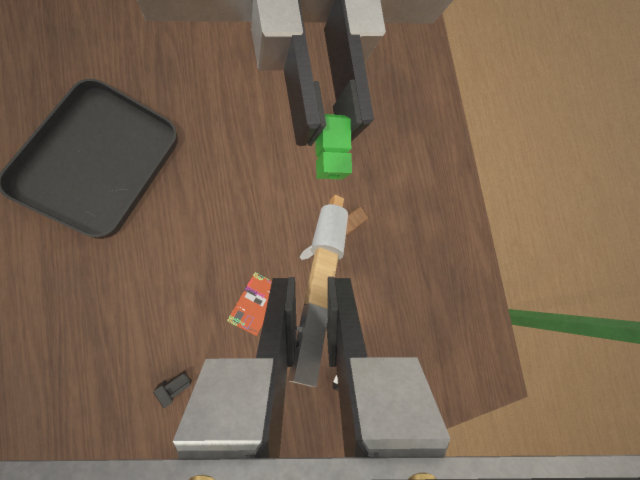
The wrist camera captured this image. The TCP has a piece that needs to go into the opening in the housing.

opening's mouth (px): [333, 176]
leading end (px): [337, 198]
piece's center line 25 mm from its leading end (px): [327, 252]
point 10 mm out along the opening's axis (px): [334, 200]
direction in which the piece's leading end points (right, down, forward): [0.19, -0.86, 0.48]
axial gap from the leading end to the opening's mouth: 9.4 mm
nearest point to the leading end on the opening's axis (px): [334, 198]
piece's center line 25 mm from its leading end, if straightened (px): [338, 259]
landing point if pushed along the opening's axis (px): [336, 176]
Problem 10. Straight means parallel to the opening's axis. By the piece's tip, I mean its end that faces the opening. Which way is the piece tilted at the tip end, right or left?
Right
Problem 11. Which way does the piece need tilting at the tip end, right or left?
Left
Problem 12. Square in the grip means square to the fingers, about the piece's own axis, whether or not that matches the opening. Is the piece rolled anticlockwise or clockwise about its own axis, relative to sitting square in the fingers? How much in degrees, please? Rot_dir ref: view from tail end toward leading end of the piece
Can't tell exactly from this view: somewhere between 46° clockwise and 1° anticlockwise. I'd look again from closer, or from another side.
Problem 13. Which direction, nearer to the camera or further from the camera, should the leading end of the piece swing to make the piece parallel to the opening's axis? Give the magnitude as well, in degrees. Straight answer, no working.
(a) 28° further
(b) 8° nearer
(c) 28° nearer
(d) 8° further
c
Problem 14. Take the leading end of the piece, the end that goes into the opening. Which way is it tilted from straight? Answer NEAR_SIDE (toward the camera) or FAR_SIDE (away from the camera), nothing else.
FAR_SIDE
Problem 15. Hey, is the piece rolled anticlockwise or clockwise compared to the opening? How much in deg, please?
Hard to tell from this view: somewhere between 27° clockwise and 20° anticlockwise. I'd look again from closer, or from another side.
